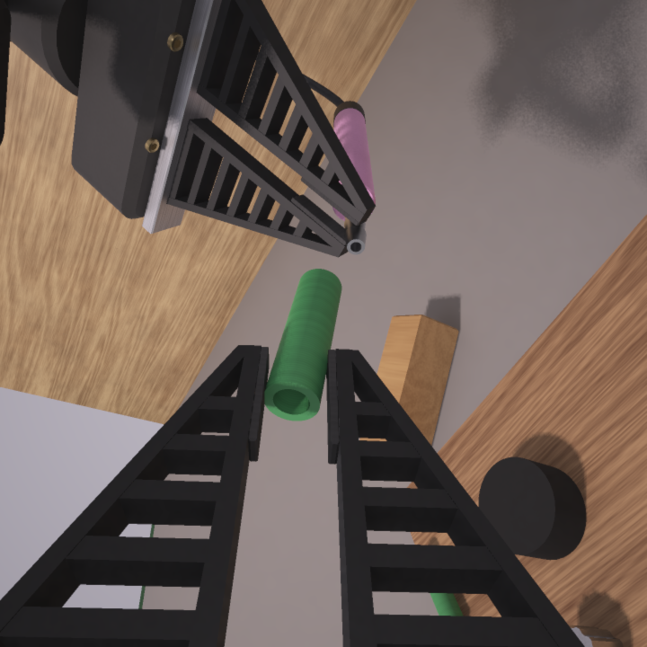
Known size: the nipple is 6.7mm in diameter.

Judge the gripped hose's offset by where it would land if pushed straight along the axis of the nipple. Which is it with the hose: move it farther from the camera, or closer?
Move it farther from the camera, 2.5 mm.

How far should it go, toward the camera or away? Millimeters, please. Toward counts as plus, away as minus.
-2.5 mm

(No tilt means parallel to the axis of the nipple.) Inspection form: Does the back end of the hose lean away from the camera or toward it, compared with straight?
The back end leans 2° toward the camera.

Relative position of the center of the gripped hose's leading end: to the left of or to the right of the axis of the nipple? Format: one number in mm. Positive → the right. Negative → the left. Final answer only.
-9.5

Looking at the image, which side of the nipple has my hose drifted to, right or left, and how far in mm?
Left, 9.5 mm
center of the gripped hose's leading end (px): (320, 286)
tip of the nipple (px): (355, 247)
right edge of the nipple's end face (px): (364, 246)
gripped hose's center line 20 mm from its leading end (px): (307, 338)
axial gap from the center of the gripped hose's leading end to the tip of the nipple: 22.5 mm
